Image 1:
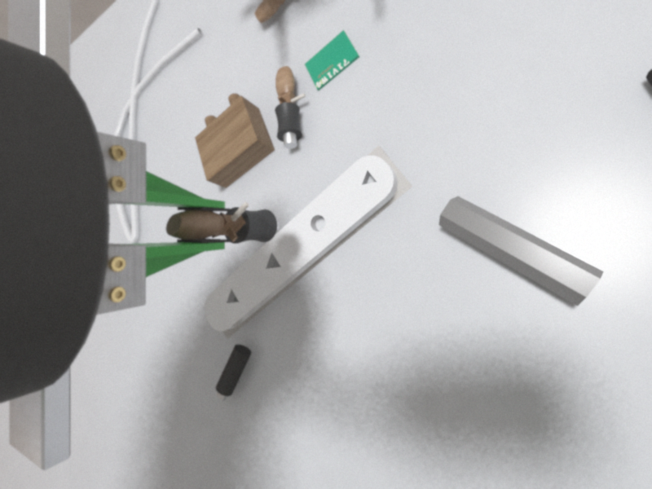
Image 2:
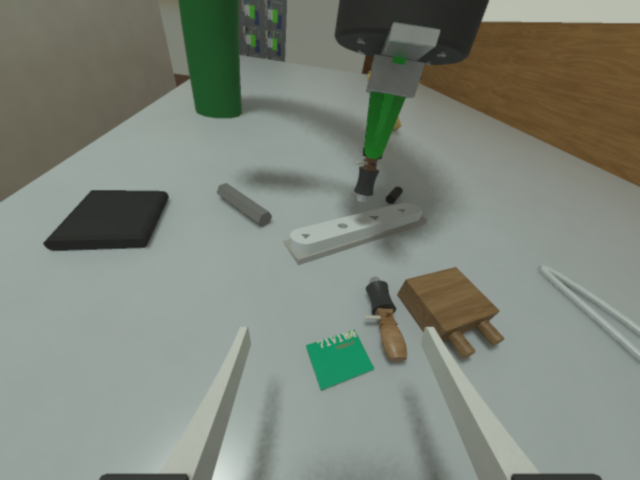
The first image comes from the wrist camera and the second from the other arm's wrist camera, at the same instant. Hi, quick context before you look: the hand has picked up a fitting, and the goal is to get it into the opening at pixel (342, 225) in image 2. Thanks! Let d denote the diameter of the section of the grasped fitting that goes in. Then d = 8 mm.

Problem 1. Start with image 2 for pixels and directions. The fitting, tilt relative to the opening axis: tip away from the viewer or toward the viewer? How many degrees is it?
3 degrees toward

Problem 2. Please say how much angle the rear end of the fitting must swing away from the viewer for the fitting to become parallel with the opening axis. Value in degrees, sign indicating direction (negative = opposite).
-3

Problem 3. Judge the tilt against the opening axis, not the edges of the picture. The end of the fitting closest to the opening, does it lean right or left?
It leans left.

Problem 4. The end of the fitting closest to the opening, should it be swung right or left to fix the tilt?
It should be swung right.

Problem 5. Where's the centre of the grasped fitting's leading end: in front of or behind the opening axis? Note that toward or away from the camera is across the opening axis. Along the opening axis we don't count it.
Behind

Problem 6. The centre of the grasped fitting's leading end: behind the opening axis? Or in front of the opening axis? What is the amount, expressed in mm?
3.1 mm behind
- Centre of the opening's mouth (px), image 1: (317, 223)
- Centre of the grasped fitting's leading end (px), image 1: (273, 225)
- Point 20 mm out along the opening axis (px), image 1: (300, 220)
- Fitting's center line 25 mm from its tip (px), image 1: (235, 225)
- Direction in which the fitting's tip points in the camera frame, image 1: [0.50, -0.01, 0.87]
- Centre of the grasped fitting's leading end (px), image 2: (361, 200)
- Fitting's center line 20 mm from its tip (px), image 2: (367, 175)
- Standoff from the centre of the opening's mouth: 24.1 mm
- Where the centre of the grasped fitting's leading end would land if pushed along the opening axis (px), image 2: (357, 225)
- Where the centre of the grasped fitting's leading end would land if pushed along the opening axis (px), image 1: (296, 228)

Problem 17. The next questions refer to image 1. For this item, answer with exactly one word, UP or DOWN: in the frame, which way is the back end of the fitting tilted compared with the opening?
DOWN

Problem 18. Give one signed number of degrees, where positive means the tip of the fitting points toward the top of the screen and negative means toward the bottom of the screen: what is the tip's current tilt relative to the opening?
3
